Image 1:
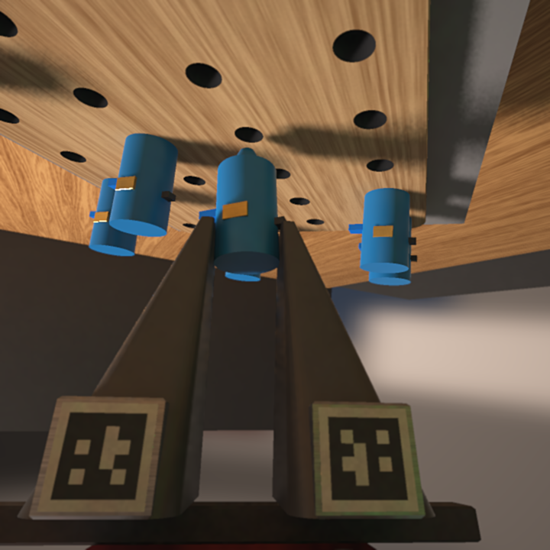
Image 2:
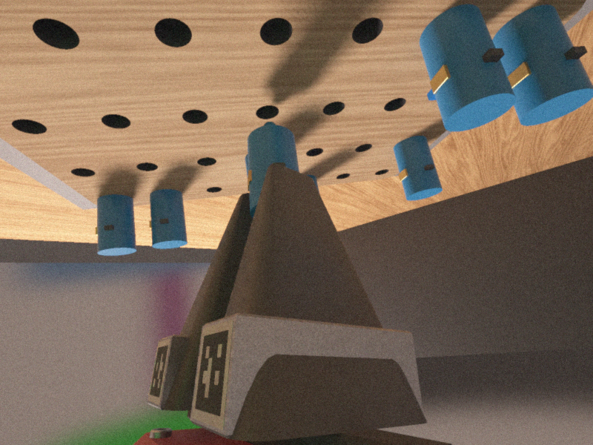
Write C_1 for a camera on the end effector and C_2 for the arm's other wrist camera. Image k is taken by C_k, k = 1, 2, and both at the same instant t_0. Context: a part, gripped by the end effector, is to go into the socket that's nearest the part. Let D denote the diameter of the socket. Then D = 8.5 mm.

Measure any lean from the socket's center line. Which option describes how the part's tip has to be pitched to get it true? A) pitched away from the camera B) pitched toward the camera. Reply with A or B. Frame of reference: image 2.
B

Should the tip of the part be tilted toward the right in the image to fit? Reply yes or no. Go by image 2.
no

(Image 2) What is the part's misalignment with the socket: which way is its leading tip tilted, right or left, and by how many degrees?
Right, 4 degrees

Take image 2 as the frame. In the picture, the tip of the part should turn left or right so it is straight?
left
